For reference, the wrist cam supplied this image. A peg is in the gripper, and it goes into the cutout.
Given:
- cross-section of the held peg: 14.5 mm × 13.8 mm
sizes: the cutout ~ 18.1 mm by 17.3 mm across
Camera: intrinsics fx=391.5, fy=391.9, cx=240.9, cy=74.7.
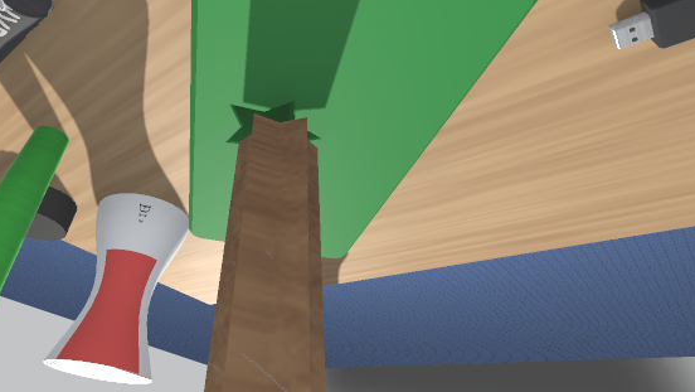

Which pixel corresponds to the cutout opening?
[269, 130]
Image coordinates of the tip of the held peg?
[278, 137]
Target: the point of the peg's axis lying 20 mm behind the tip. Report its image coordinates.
[272, 249]
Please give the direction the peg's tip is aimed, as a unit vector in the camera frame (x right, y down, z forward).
[0.11, -0.70, 0.71]
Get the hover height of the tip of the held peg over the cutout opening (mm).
3.3
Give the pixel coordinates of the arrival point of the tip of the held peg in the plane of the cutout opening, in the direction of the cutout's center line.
[279, 122]
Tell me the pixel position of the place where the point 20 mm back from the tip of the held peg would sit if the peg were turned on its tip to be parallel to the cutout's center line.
[272, 249]
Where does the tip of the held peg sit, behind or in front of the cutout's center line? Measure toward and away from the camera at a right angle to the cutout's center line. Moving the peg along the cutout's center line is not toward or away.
In front
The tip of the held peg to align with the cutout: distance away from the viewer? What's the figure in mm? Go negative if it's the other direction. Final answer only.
+2.6
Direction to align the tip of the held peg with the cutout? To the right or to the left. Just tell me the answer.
Left
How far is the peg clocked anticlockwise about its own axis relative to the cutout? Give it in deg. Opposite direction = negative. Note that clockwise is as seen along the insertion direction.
-11
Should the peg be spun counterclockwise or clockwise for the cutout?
Counterclockwise
